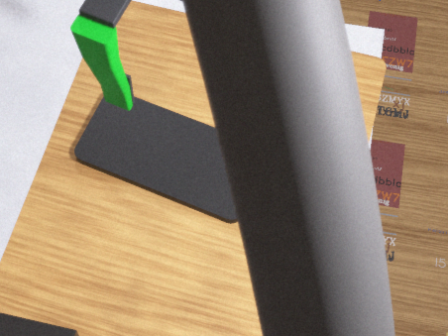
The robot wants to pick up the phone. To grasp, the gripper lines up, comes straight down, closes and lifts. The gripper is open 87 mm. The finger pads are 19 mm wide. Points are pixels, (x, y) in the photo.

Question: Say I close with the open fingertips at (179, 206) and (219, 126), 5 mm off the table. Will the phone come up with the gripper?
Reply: Yes
